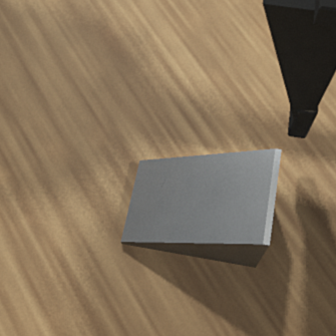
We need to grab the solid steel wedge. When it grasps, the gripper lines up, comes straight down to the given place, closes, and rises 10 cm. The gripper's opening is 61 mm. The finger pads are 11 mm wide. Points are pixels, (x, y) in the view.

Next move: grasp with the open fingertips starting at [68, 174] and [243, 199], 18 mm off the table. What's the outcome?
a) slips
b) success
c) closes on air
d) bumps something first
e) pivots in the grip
d
